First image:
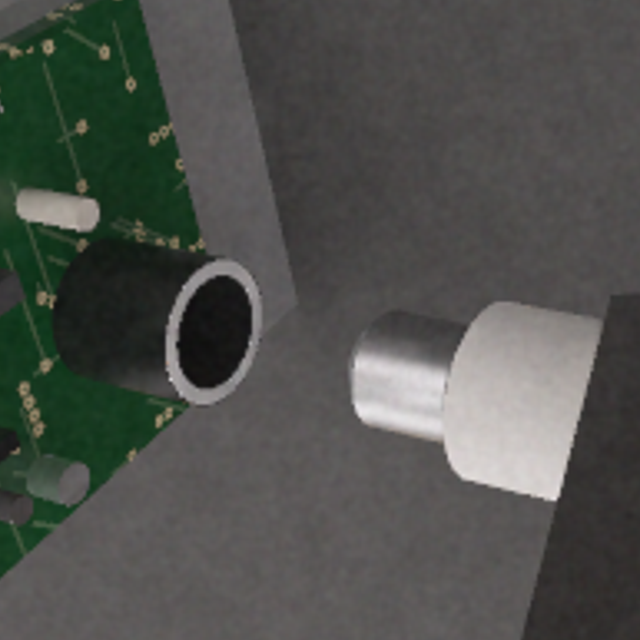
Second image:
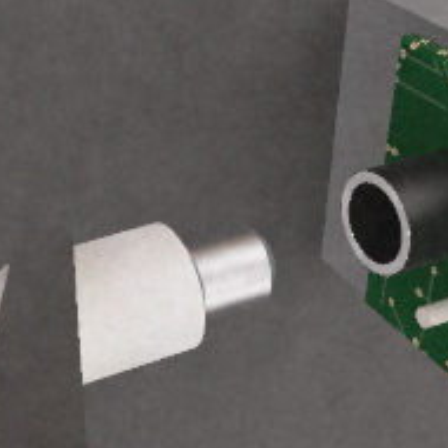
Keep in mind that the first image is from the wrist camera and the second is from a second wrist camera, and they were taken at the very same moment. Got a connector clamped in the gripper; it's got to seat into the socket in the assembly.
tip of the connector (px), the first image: x=371, y=365
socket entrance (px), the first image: x=215, y=332
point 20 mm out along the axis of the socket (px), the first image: x=372, y=366
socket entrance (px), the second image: x=374, y=223
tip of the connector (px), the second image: x=258, y=259
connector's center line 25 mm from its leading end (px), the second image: x=100, y=307
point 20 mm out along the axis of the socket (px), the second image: x=258, y=258
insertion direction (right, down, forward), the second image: [0.92, -0.26, 0.29]
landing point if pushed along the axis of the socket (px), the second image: x=374, y=224
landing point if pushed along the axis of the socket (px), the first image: x=214, y=331
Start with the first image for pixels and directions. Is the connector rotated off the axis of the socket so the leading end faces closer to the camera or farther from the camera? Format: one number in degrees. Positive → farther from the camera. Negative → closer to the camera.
0
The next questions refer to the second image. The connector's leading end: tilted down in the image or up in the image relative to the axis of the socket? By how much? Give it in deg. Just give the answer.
0°
